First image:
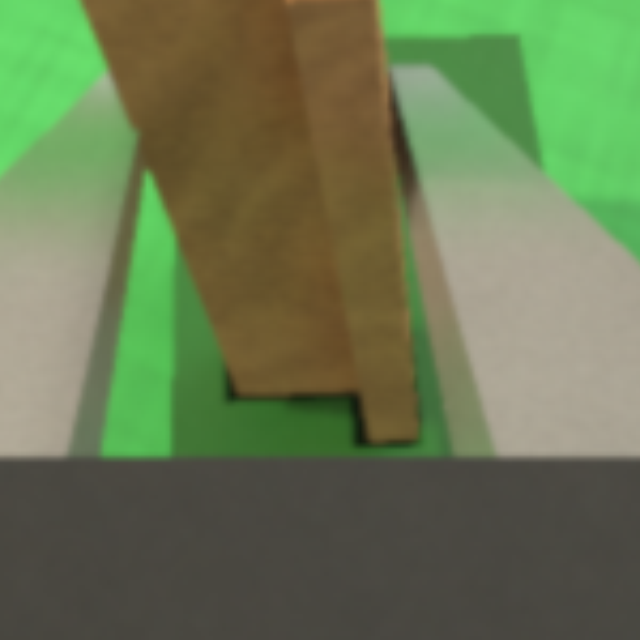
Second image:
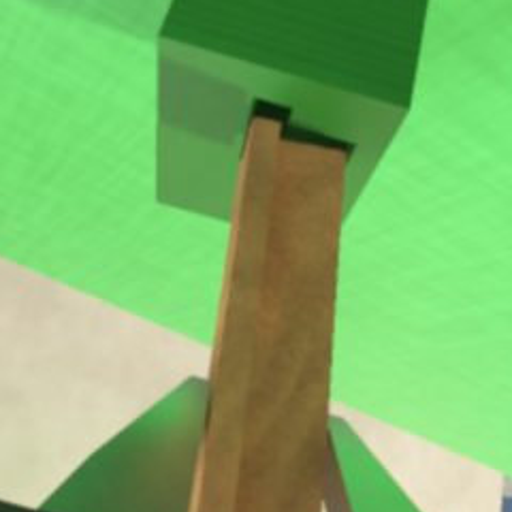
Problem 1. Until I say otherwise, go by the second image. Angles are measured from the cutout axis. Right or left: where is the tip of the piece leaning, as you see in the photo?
left
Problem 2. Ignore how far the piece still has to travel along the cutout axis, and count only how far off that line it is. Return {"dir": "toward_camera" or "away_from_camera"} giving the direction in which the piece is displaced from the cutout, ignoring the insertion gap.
{"dir": "toward_camera"}
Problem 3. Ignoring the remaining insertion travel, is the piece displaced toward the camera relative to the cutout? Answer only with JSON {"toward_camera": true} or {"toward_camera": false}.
{"toward_camera": true}
